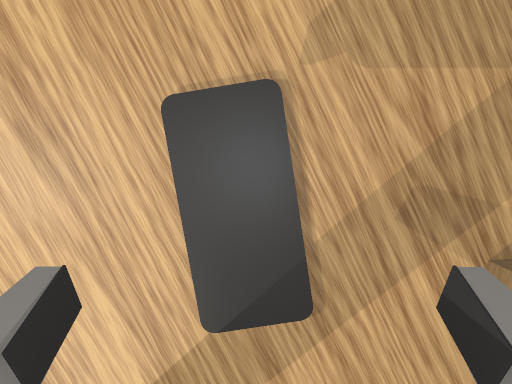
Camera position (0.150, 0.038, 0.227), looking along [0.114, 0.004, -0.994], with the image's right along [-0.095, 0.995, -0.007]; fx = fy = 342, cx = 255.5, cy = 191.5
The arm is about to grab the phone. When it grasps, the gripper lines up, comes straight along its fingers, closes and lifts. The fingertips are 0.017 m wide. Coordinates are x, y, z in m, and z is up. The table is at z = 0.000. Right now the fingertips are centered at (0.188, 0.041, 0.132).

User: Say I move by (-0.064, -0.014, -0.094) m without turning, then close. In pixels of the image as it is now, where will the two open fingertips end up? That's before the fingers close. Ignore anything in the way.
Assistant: (145, 103) and (342, 103)

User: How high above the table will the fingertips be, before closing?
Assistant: 0.039 m

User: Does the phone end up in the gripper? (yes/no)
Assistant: no

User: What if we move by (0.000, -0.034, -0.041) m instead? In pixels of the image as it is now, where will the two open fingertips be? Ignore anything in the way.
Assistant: (44, 239) and (304, 239)

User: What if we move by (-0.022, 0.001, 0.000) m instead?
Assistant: (79, 213) and (457, 213)
